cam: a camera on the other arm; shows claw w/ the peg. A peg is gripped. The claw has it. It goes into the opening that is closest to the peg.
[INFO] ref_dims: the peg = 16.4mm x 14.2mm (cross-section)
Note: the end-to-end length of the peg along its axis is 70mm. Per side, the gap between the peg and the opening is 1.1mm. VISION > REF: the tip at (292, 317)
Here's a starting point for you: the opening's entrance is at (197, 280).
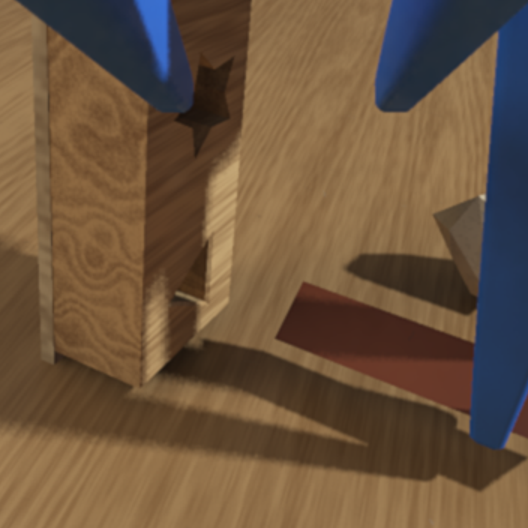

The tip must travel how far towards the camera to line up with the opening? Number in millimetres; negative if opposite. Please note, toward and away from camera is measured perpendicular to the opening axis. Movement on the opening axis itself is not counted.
8
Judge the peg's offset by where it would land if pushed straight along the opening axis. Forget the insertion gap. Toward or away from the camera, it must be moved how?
Toward the camera
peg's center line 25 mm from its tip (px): (385, 352)
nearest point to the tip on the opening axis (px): (282, 312)
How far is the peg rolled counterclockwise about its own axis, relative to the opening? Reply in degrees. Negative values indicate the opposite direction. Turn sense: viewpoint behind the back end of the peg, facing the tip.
2.6
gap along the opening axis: 24 mm
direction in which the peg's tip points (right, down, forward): [-0.89, -0.26, 0.37]
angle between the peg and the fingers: 90.0°
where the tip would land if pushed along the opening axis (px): (209, 286)
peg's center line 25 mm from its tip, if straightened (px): (385, 352)
